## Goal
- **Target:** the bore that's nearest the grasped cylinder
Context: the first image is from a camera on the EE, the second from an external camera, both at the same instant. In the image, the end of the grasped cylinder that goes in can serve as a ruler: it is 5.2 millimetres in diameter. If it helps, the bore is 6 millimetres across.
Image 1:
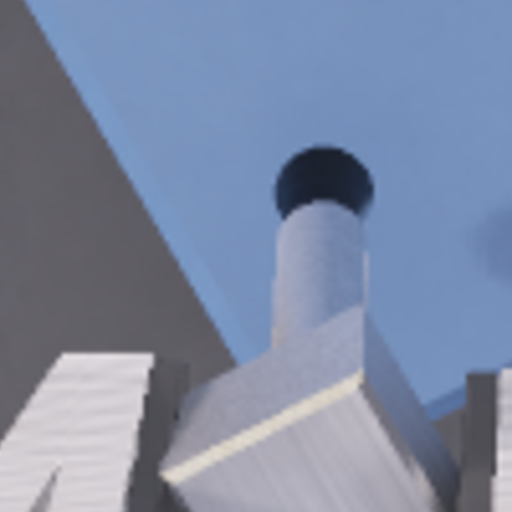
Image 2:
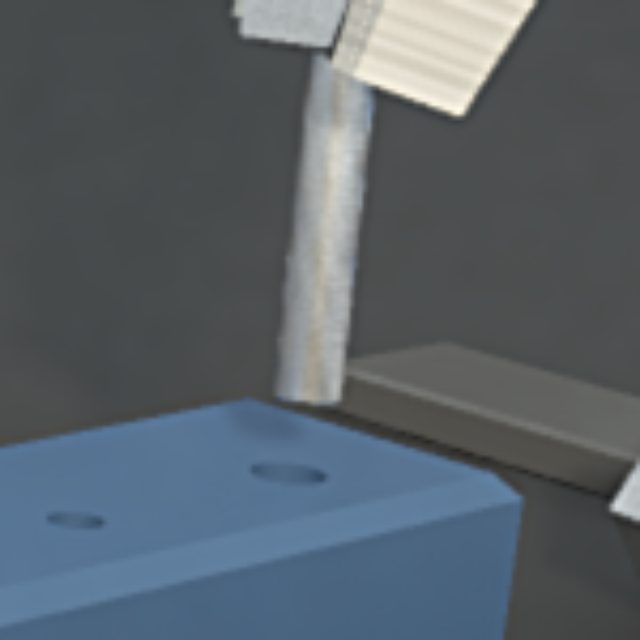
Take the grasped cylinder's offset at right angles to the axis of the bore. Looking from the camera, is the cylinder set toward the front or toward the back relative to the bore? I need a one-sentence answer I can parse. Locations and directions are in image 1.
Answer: It is set toward the back.
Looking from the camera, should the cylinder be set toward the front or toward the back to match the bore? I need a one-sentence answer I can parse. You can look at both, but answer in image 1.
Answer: It should be set toward the front.
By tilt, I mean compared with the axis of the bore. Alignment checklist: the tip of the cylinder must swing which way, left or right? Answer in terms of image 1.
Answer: right
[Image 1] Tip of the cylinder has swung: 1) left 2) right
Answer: 1
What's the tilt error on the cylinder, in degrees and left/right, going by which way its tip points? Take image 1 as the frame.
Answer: 4° left
